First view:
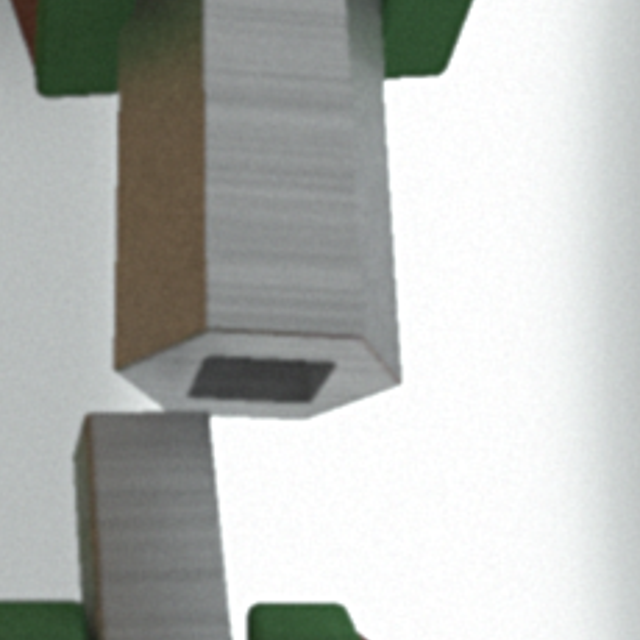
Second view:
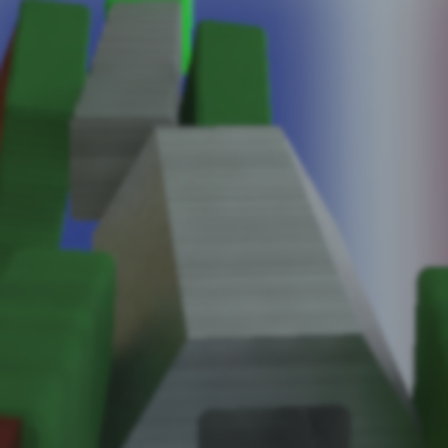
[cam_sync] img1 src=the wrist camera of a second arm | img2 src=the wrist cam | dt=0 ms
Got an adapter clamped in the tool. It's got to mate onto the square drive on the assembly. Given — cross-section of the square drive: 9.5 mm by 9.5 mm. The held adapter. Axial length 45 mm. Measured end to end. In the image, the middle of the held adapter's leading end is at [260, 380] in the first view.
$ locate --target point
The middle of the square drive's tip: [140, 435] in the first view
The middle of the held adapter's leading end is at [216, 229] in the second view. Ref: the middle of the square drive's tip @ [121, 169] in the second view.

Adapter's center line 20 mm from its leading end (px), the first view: [254, 143]
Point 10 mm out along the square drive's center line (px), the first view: [131, 316]
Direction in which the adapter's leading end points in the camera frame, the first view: [0.00, 0.89, -0.45]
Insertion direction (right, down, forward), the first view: [0.08, 0.86, -0.51]
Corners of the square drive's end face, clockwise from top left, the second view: [69, 118], [173, 116], [174, 220], [70, 221]
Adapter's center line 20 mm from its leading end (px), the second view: [237, 321]
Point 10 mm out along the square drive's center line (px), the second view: [116, 197]
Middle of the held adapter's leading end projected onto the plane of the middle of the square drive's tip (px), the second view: [215, 223]
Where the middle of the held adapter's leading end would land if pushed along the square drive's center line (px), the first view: [263, 407]
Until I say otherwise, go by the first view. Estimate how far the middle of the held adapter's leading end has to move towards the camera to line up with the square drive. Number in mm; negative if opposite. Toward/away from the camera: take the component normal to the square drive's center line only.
-3
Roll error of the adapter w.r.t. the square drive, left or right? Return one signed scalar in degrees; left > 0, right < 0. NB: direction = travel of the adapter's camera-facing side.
+1
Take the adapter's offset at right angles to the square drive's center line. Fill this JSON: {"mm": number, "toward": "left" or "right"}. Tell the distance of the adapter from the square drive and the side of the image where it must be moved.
{"mm": 9, "toward": "left"}
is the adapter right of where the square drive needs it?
yes
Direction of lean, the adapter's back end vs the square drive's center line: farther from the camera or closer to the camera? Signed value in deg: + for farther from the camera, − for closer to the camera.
-4
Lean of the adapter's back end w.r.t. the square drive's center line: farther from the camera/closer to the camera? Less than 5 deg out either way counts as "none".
none
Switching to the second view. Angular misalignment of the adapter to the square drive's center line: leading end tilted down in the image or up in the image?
Up
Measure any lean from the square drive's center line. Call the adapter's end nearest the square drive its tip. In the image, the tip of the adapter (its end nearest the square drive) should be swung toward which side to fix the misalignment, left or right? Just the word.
right
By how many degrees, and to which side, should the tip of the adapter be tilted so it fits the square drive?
4° to the right
